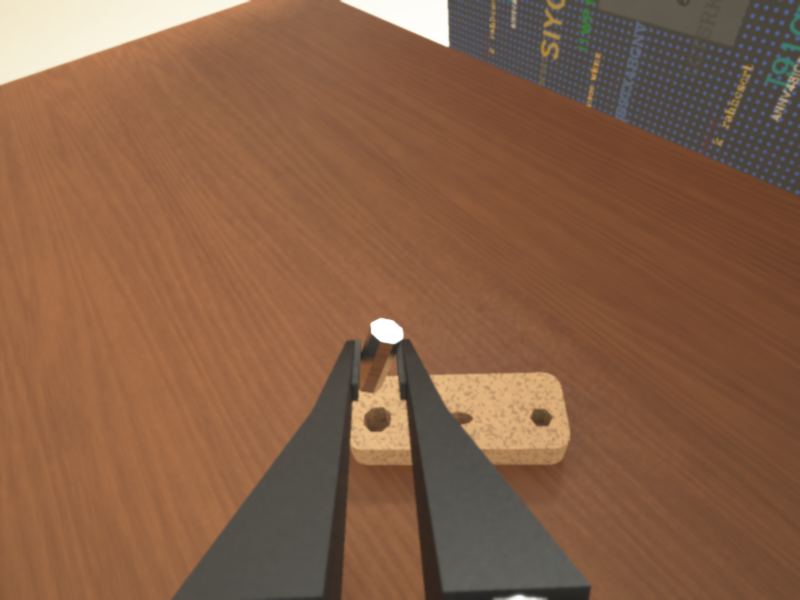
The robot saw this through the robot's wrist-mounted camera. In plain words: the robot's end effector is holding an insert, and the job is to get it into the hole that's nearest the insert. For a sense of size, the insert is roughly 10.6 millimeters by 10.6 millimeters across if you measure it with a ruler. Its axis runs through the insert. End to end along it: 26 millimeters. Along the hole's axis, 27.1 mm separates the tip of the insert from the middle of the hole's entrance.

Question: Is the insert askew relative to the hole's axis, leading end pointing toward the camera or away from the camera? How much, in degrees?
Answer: Toward, 2 degrees

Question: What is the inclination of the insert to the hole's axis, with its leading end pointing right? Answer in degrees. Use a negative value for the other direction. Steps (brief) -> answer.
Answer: Leading end at [367, 381]
20 mm back along its center line: [382, 343]
If it were straight, that would be at [358, 348]
The difference has a component of 24.8 px right
At about 2.96 px/mm, that's 24.8 / 2.96 = 8.4 mm
Its rear end leans asin(8.4 / 20) = 25° that way, so its leading end points left
Answer: -25

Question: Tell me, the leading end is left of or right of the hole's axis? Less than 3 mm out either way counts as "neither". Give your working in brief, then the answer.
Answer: Leading end at [367, 381], hole at [377, 419]
Gap along the axis ≈ 27.1 mm
Pushed straight in, it lands at [377, 417]
Its miss has a component of 0.6 px right
Scale that way ≈ 2.48 px/mm
Offset = 0.6 / 2.48 = 0.2 mm
Answer: neither

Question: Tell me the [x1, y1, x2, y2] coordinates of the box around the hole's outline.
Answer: [363, 407, 391, 431]

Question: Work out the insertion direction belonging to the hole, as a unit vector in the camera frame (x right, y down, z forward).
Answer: [0.11, 0.65, 0.75]

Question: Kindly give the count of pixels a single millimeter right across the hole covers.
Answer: 2.5

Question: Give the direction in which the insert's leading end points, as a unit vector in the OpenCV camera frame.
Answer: [-0.29, 0.73, 0.62]
